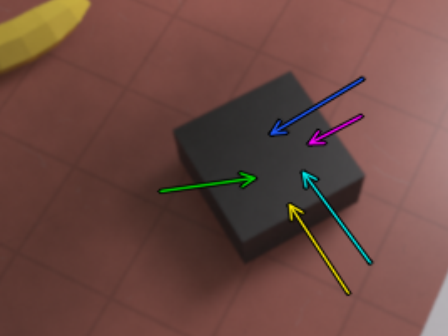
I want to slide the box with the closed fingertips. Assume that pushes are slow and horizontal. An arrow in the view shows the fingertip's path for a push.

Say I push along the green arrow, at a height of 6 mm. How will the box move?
It slides along with almost no turn.
